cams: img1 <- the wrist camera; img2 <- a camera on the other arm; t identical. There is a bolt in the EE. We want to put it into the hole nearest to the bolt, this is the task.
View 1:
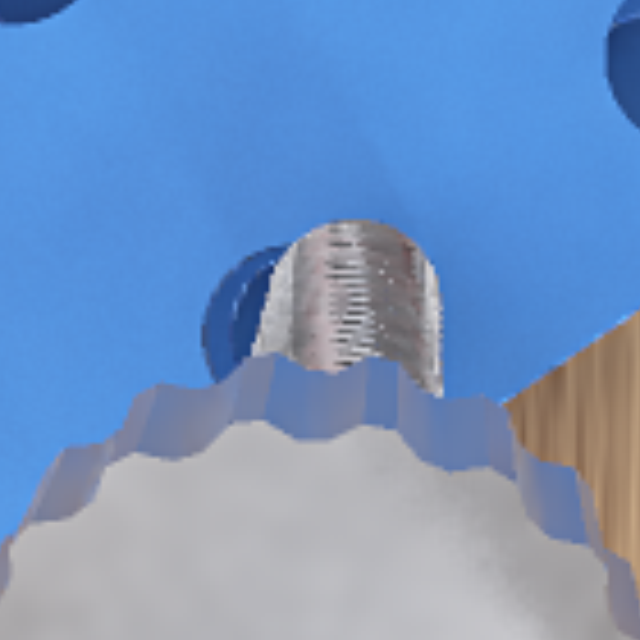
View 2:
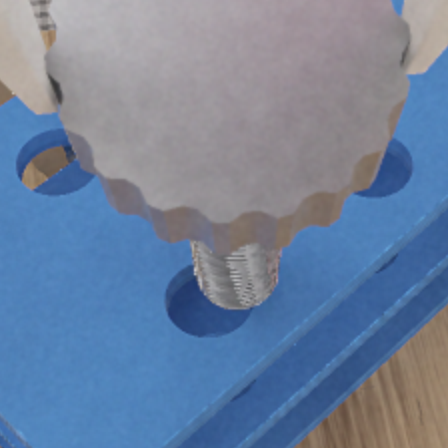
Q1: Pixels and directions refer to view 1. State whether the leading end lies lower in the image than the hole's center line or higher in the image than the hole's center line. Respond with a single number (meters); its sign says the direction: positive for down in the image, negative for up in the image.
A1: -0.0044
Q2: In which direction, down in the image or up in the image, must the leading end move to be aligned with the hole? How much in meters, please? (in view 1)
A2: Down, 0.0044 m
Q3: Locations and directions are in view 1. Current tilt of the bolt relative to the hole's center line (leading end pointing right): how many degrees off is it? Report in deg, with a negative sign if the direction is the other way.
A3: 0.4
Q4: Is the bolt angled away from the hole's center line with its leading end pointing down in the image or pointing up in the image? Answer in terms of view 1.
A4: Up
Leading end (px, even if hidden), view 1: (355, 298)
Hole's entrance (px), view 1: (293, 336)
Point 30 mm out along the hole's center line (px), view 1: (276, 339)
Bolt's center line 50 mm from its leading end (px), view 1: (338, 451)
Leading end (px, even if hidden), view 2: (236, 271)
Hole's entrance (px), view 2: (209, 298)
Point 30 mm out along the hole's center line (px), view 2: (199, 225)
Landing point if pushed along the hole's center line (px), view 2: (237, 278)
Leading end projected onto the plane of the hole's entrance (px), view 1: (356, 298)
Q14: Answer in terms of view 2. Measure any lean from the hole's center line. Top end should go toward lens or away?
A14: away
